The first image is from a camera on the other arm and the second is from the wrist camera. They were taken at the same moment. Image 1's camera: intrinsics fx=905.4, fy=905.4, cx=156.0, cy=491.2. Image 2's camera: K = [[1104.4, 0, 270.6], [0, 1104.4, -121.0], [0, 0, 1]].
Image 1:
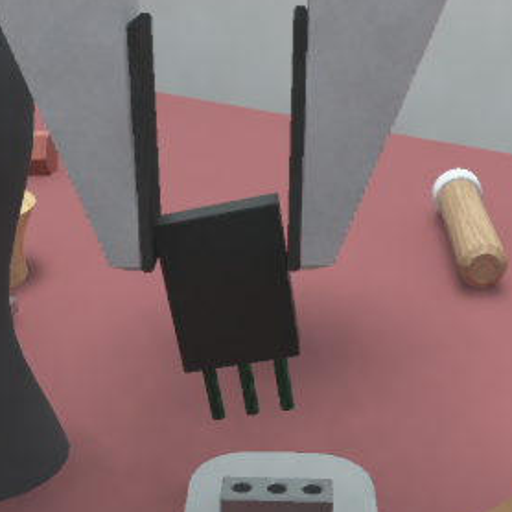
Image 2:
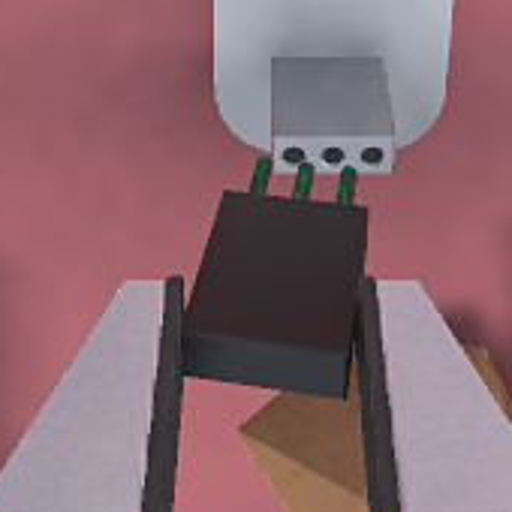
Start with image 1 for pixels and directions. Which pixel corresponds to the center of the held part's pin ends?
(253, 412)

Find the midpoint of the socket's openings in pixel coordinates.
(276, 487)

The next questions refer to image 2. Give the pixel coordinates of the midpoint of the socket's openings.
(333, 157)

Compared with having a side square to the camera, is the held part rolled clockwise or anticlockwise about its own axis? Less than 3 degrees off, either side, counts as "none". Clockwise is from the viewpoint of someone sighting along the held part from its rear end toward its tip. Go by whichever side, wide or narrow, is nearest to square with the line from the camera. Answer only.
Anticlockwise

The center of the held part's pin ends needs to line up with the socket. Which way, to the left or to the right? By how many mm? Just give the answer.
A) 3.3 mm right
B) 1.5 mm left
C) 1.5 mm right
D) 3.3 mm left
A

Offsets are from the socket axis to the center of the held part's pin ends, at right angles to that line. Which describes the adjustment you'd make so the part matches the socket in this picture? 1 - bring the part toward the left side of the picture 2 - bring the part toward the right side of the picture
2

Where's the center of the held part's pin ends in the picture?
(307, 168)

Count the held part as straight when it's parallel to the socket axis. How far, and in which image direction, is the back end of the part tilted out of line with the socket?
9.7° to the left

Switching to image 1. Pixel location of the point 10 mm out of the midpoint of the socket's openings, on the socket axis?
(278, 427)

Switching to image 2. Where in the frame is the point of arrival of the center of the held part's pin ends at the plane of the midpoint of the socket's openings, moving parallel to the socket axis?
(304, 119)

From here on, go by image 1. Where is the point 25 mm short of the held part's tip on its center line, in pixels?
(221, 245)

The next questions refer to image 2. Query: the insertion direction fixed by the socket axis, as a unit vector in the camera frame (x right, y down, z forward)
[0.00, -0.44, 0.90]

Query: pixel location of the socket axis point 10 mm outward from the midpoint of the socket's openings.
(337, 212)

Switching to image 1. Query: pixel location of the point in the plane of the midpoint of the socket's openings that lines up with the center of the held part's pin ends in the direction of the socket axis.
(252, 465)

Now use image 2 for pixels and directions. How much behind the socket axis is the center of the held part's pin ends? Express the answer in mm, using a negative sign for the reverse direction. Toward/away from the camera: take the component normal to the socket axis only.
-6.2

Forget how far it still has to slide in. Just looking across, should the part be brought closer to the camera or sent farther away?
farther away

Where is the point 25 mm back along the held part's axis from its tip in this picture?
(271, 328)

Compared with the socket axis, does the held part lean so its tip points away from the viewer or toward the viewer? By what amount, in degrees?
Away, 2.7 degrees

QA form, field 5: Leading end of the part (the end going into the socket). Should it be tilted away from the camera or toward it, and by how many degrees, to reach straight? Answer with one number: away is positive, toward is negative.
-2.7°

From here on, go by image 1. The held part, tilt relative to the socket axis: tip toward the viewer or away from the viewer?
Toward
